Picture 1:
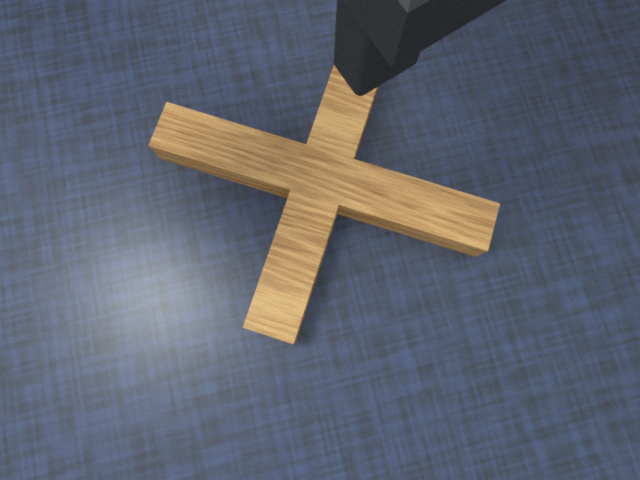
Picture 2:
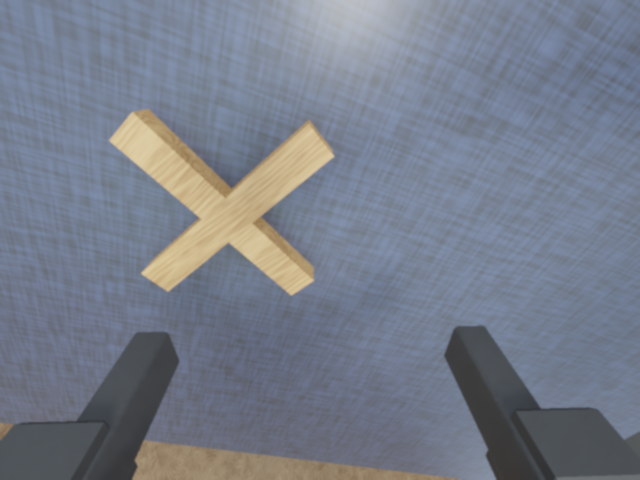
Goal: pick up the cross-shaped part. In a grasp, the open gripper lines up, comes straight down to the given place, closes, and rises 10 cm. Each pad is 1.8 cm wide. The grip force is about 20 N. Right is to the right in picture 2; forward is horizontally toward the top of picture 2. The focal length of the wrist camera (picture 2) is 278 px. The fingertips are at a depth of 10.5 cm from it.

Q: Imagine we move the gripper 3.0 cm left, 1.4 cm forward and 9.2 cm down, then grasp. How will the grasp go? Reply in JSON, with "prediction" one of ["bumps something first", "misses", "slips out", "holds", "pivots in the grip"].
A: {"prediction": "holds"}

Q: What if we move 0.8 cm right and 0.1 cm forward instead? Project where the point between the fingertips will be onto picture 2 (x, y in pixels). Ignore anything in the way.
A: (334, 341)

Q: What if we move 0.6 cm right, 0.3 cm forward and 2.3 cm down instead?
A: (327, 296)

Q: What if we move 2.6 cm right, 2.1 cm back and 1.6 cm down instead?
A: (368, 344)

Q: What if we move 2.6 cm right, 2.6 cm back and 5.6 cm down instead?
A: (356, 294)

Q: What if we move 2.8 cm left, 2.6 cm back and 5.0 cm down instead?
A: (264, 303)

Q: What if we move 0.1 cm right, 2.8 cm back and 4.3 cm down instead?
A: (315, 313)

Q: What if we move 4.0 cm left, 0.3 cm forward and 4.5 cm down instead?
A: (234, 267)
